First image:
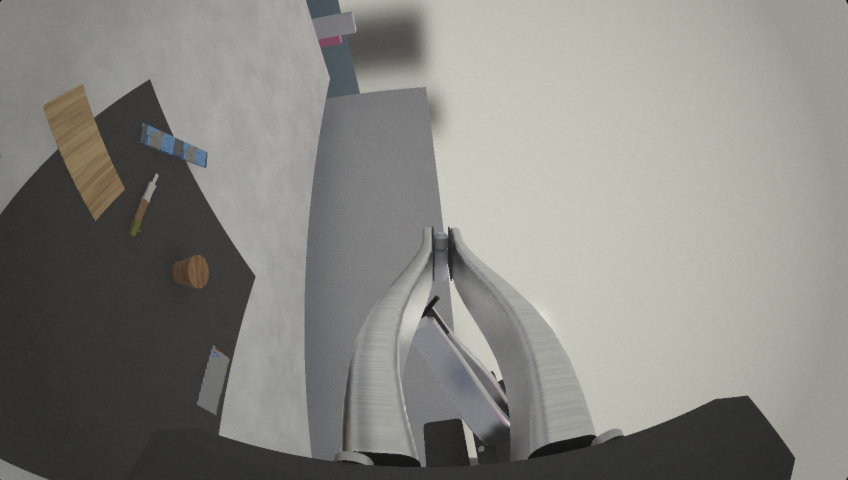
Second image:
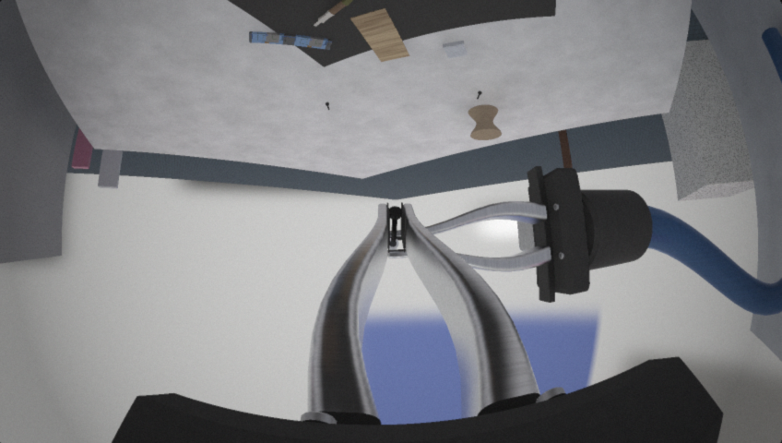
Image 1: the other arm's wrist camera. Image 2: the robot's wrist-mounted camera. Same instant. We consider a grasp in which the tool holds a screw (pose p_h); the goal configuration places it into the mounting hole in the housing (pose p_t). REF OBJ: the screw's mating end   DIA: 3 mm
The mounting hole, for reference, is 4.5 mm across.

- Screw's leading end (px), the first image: (437, 296)
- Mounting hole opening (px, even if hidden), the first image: (440, 277)
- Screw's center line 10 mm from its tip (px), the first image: (426, 310)
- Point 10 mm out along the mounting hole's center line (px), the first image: (439, 294)
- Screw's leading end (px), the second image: (393, 240)
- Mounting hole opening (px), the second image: (392, 243)
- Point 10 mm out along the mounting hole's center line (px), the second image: (393, 242)
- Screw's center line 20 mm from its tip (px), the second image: (394, 215)
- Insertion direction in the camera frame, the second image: [0.00, 0.14, 0.99]
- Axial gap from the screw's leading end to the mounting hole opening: 1.1 cm
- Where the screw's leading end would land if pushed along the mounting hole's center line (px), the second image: (393, 241)
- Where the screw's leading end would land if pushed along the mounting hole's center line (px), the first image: (438, 278)

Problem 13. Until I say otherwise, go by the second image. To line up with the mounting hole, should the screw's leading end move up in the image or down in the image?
Down

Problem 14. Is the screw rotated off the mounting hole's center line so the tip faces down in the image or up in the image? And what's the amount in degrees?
Down, 35.4°

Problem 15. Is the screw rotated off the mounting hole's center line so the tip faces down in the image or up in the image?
Down
